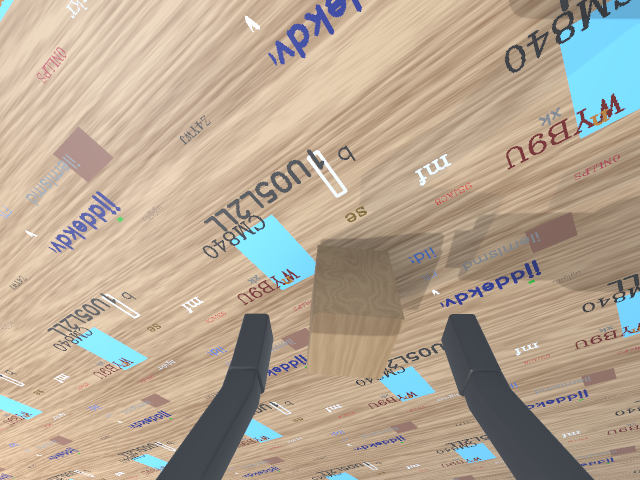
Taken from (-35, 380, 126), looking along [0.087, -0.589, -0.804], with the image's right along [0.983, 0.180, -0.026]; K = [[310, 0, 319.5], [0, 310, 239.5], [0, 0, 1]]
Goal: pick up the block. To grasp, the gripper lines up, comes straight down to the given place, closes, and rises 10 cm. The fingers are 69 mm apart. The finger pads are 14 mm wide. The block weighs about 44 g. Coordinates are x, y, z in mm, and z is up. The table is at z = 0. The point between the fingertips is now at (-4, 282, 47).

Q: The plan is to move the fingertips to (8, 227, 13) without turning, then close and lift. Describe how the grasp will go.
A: The fingers miss it, and close on air.
